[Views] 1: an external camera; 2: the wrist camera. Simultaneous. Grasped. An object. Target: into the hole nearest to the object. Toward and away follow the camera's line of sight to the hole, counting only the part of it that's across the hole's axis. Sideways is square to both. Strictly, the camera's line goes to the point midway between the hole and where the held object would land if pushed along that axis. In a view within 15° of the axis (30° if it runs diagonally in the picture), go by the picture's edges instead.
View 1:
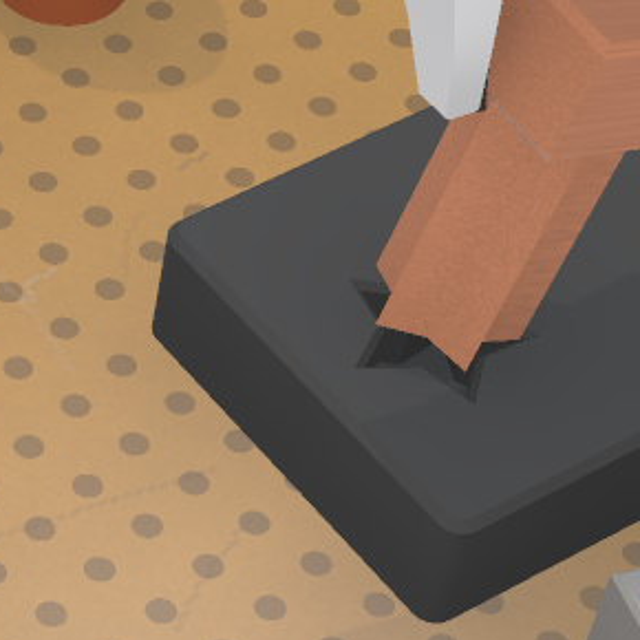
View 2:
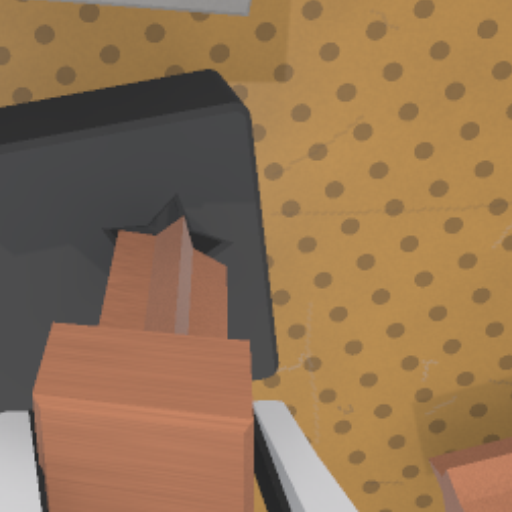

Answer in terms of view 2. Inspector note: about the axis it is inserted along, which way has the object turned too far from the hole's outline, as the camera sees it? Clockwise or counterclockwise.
clockwise
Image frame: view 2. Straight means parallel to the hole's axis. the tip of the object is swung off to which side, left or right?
right
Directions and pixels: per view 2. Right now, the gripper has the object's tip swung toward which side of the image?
Right
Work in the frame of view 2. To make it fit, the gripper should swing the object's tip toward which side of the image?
Left
